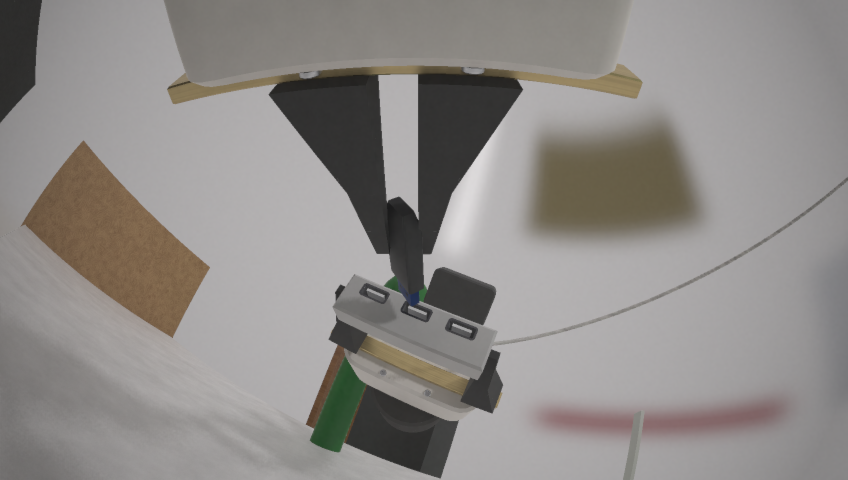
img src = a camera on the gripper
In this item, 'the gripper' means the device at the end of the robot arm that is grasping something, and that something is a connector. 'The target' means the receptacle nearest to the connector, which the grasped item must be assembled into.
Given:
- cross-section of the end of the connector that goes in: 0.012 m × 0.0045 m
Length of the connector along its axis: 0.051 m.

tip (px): (409, 296)
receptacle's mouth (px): (416, 311)
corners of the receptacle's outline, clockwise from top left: (406, 301), (431, 311), (426, 320), (402, 310)
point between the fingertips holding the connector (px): (404, 250)
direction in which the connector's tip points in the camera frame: [0.03, 0.74, 0.67]
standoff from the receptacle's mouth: 8.5 mm
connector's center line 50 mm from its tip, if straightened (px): (404, 222)
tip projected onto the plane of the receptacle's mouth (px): (409, 304)

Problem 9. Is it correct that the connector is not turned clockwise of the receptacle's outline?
No

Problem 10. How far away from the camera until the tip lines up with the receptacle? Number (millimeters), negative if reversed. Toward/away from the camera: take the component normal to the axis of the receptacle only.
-3.7

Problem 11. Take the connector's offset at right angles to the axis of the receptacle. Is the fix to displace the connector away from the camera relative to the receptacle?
No

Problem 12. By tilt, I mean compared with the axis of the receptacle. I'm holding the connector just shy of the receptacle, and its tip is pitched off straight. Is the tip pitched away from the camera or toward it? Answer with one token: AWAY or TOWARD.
TOWARD

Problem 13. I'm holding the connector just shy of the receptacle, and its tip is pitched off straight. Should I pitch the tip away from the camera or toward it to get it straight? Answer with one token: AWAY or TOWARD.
AWAY

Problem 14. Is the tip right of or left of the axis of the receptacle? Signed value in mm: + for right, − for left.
-3.1

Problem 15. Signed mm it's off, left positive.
3.1 mm

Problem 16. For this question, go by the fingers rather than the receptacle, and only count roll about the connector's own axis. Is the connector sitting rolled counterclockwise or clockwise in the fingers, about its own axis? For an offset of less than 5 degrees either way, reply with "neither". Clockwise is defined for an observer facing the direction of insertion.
counterclockwise
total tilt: 9 degrees
